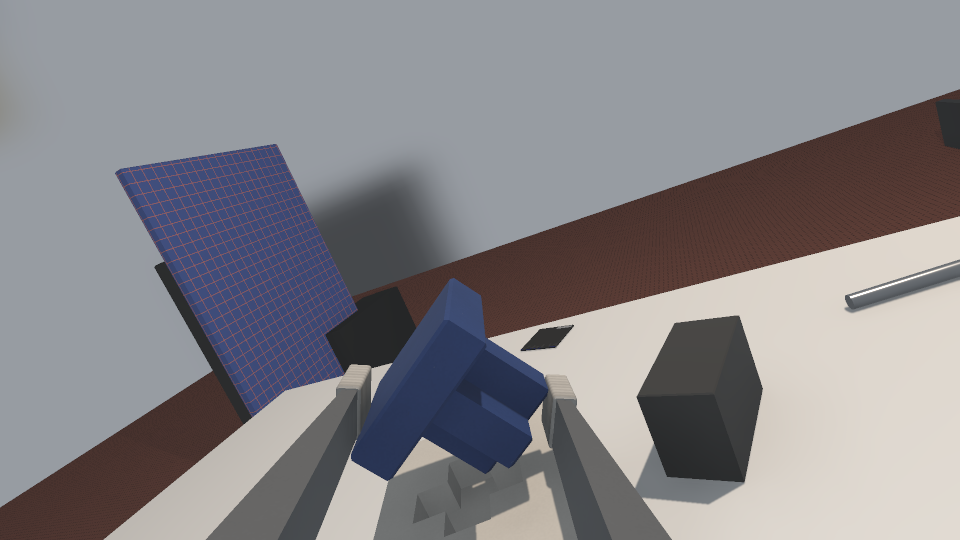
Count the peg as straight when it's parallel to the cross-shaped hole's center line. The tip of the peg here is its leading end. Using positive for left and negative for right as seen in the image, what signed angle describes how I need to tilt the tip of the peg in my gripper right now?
32°
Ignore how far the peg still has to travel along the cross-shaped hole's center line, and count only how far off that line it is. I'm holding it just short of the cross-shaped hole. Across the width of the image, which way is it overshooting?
To the right.
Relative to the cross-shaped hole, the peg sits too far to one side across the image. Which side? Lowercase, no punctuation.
right
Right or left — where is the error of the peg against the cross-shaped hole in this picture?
Right
